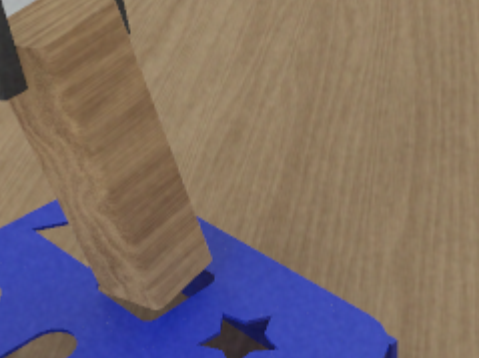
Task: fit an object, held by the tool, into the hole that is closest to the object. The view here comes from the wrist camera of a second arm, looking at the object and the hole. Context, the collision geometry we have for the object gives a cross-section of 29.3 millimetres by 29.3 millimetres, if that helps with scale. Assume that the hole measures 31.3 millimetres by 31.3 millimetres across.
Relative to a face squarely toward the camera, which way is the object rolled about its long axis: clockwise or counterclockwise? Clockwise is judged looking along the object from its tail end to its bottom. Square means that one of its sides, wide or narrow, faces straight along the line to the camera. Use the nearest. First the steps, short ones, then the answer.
Across its bottom, its midline runs from (127, 300) to (184, 248)
Square to the camera, that would run from (116, 290) to (196, 257)
So it's rolled about 33° counterclockwise
So: counterclockwise
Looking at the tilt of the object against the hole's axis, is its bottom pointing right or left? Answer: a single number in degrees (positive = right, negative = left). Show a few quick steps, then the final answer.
Bottom at (156, 273)
50 mm back along its center line: (102, 149)
If it were straight, that would be at (126, 145)
The difference has a component of 24.2 px left
At about 3.37 px/mm, that's 24.2 / 3.37 = 7.2 mm
Its tail end leans asin(7.2 / 50) = 8° that way, so its bottom points right
So: 8
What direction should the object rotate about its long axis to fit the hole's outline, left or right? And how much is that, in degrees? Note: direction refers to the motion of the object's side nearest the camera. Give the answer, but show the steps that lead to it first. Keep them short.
Across its bottom, its midline runs from (127, 300) to (184, 248)
Matched to the hole, that would run from (123, 298) to (189, 250)
So it's rolled about 9° right
So: left, 9 deg
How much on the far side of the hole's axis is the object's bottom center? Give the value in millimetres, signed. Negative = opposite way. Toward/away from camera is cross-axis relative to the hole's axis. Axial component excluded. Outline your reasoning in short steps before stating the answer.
Bottom at (156, 273), hole at (155, 281)
Gap along the axis ≈ 4.4 mm
Pushed straight in, it lands at (159, 283)
Its miss has a component of 2.4 px toward the camera
Scale that way ≈ 1.78 px/mm
Offset = 2.4 / 1.78 = 1.3 mm
So: -1.3
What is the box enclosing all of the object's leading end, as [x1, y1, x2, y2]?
[98, 239, 215, 311]
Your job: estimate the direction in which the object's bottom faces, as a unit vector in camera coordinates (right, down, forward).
[0.19, 0.72, 0.66]
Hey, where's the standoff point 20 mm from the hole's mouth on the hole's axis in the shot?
(144, 235)
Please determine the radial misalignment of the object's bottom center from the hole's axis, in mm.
1.7 mm
